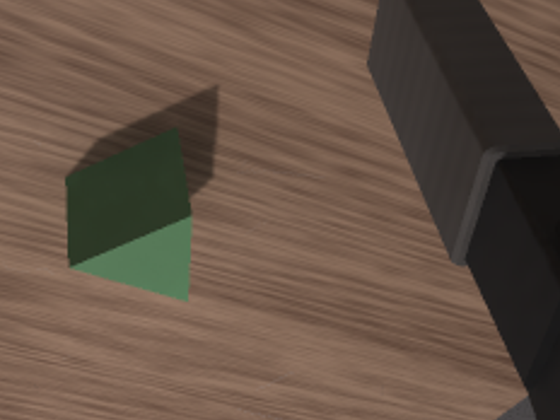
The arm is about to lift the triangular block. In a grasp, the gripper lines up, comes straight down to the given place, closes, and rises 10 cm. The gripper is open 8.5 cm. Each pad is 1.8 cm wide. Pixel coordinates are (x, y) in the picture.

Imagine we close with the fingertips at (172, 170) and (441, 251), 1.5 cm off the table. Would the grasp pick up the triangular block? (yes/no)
no
